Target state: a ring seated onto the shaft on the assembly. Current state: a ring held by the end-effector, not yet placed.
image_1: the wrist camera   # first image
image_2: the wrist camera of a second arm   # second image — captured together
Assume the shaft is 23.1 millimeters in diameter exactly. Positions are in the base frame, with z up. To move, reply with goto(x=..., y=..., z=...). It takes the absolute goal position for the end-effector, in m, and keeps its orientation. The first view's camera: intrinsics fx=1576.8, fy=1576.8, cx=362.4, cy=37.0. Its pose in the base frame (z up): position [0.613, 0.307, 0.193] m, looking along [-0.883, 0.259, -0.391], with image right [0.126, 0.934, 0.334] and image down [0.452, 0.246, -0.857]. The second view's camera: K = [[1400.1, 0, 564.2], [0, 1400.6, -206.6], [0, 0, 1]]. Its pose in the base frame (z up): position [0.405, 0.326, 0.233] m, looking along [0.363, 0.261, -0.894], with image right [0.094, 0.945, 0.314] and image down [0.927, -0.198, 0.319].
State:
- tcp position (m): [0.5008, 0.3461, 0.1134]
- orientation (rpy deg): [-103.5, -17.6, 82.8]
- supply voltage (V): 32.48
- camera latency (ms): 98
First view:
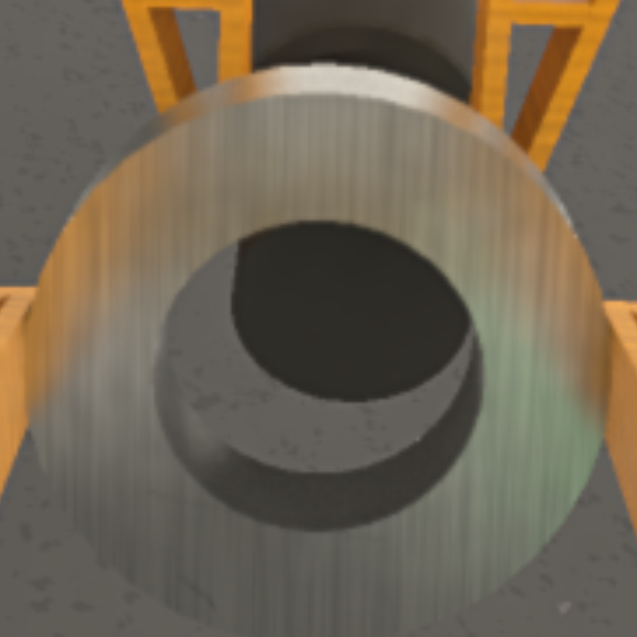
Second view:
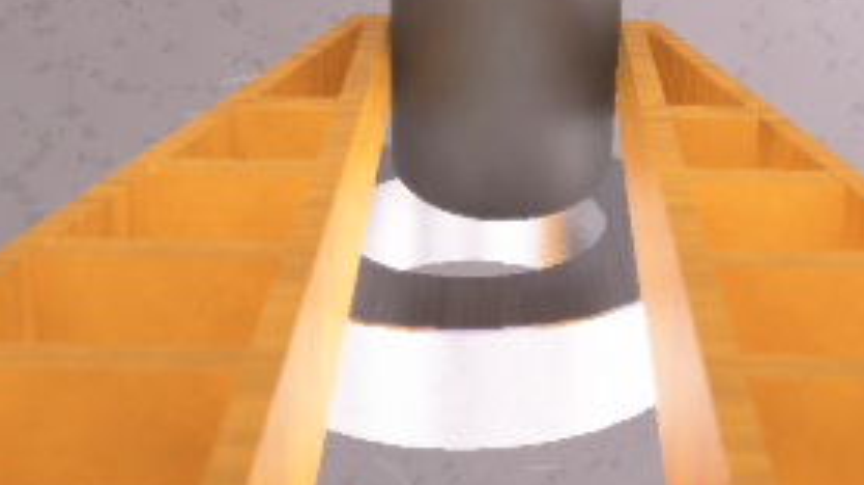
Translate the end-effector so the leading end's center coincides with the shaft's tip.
goto(x=0.4943, y=0.3504, z=0.1122)
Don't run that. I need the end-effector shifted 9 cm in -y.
goto(x=0.5008, y=0.2561, z=0.1134)
